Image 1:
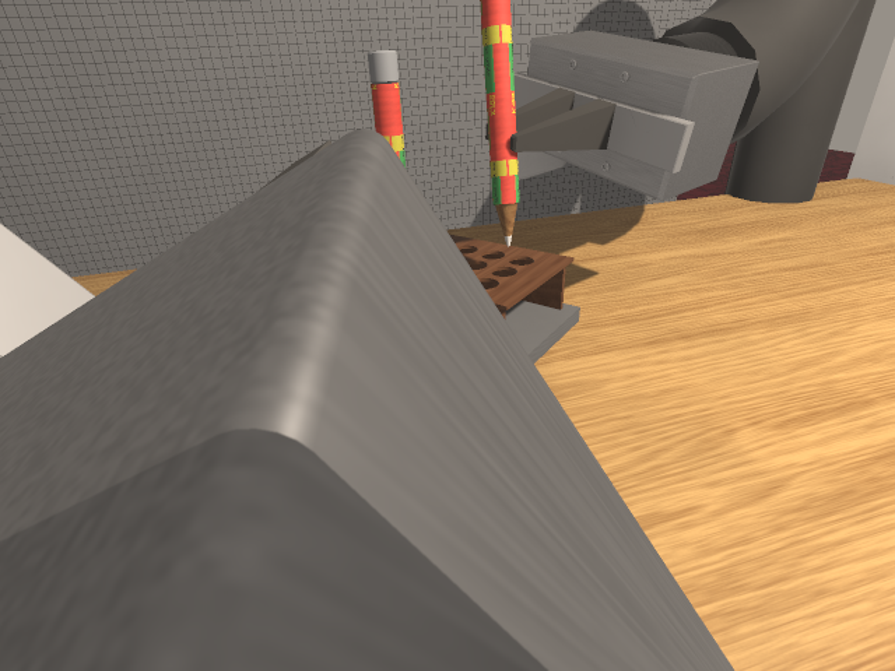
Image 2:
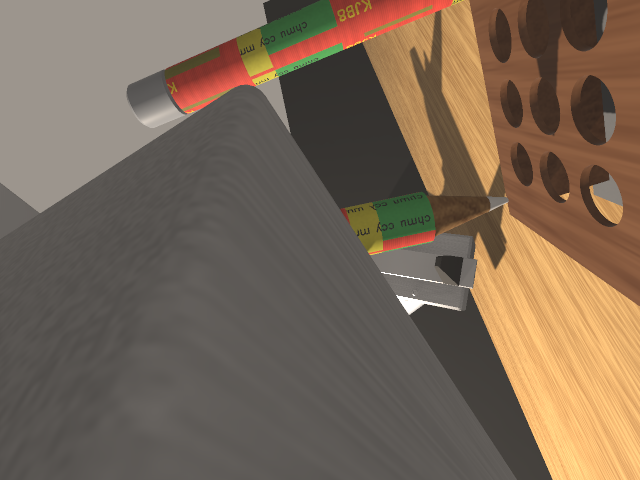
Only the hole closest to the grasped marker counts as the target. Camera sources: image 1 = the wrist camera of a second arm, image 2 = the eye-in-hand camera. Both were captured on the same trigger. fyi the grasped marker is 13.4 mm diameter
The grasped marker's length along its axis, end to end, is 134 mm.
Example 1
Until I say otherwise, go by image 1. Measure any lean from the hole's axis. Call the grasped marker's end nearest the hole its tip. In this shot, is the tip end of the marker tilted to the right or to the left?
It's tilted to the right.

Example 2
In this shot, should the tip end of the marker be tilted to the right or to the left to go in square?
It should be tilted to the left.

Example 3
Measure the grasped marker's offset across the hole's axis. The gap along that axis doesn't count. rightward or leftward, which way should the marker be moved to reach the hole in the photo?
leftward

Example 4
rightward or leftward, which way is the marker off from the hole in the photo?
rightward

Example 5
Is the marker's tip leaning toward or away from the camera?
It's leaning toward the camera.

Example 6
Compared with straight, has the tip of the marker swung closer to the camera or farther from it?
closer

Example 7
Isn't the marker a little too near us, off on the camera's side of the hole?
No

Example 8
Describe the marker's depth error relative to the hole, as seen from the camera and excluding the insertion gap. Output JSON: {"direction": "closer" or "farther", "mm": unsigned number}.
{"direction": "farther", "mm": 2.0}

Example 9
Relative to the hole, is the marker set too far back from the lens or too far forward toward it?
Too far back from the lens, 2.0 mm.
